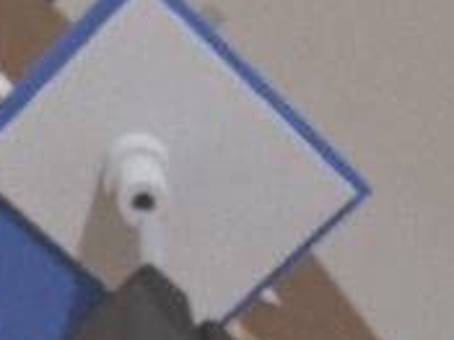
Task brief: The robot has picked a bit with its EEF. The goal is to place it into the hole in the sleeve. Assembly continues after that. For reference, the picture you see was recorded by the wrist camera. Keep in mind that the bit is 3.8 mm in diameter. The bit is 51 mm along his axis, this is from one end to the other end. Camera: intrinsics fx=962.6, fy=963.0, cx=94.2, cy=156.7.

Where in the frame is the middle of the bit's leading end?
(148, 224)

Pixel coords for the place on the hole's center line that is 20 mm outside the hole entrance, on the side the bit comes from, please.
(151, 246)

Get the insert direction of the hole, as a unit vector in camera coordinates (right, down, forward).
[-0.01, -0.28, 0.96]

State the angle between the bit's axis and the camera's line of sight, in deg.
24°

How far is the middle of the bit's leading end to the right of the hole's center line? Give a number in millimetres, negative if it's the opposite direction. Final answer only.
0.1

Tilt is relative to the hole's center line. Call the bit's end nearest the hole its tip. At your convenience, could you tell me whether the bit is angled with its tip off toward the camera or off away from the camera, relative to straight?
Toward

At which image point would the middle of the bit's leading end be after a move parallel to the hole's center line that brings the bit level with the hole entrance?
(143, 200)
